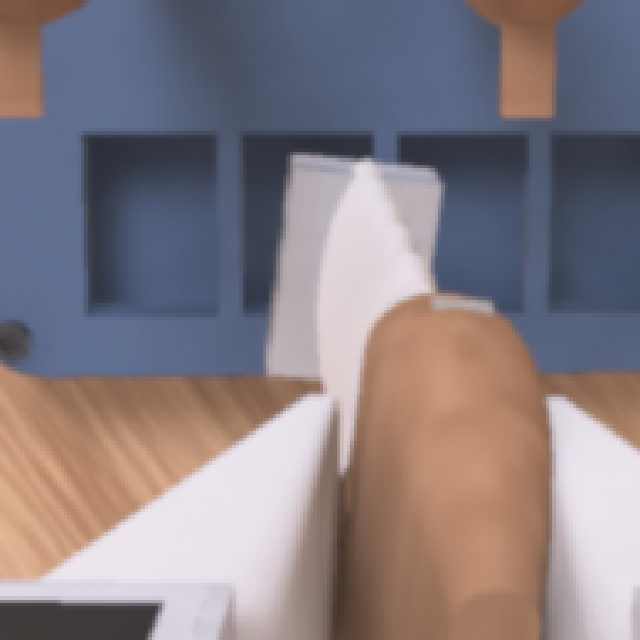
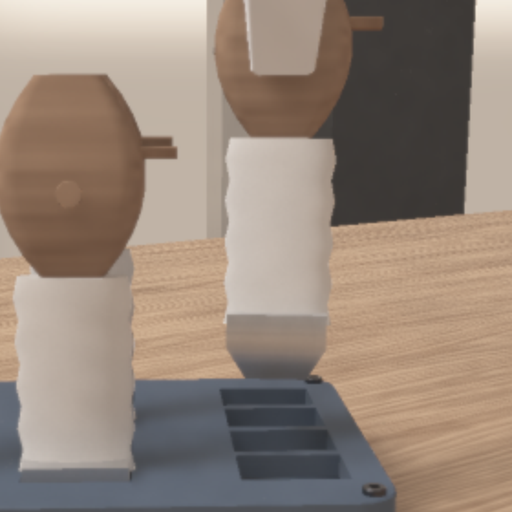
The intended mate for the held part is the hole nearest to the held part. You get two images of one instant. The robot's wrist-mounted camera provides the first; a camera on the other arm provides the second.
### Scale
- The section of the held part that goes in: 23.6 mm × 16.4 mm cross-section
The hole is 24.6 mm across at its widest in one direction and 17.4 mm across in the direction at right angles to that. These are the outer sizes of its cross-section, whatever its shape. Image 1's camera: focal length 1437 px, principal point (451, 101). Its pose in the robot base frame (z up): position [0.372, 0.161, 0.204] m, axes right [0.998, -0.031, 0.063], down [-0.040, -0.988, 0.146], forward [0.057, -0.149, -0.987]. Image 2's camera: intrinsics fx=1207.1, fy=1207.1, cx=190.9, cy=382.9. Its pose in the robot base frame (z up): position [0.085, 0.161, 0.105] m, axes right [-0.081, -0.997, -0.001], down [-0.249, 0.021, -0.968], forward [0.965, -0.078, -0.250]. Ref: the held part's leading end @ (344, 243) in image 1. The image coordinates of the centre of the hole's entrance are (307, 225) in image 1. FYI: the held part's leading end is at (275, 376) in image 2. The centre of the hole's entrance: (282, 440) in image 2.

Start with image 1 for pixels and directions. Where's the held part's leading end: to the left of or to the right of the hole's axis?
Right

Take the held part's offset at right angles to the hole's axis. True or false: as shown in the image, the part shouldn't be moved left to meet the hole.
False

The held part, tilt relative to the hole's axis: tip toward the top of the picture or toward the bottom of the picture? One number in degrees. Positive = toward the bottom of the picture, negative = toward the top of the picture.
-1

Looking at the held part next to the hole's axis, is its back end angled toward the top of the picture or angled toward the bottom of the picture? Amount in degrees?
1 degree down

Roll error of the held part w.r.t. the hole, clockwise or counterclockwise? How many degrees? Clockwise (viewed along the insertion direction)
8 degrees clockwise

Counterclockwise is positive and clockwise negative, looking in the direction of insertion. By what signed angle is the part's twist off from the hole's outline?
-8°

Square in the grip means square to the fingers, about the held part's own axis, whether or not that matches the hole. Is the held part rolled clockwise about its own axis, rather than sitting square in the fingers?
Yes

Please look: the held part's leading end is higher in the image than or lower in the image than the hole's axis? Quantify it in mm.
1.2 mm higher

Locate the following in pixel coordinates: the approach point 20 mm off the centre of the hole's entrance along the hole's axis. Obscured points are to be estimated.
(301, 264)

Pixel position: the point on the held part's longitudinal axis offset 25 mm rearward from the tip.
(362, 304)

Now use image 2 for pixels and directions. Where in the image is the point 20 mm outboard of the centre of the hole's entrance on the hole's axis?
(283, 360)

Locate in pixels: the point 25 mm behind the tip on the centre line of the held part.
(278, 273)

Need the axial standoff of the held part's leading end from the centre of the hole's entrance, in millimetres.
14.9

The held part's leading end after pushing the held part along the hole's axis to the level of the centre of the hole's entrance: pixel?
(274, 434)

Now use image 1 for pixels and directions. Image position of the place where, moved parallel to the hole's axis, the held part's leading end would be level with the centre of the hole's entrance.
(345, 215)
